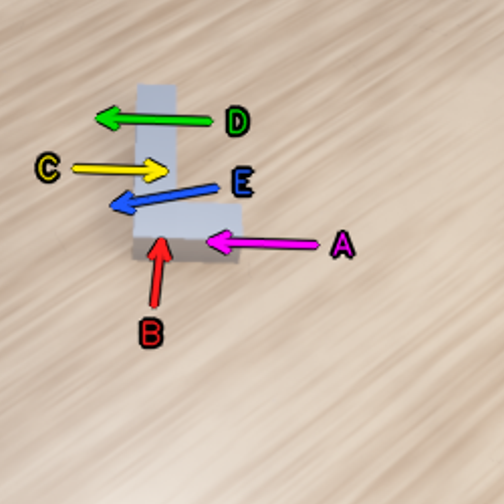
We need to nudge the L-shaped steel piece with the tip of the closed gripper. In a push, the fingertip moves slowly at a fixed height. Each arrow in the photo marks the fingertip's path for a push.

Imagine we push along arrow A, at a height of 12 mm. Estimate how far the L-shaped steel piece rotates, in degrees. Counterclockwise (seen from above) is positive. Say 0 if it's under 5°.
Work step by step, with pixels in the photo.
The push goes from [315, 245] to [211, 241].
In the photo, it goes mostly left.
The center of mass is at [167, 184].
The push's line passes below the center of mass.
Pushing left, below the center of mass, turns it clockwise.
Answer: -14
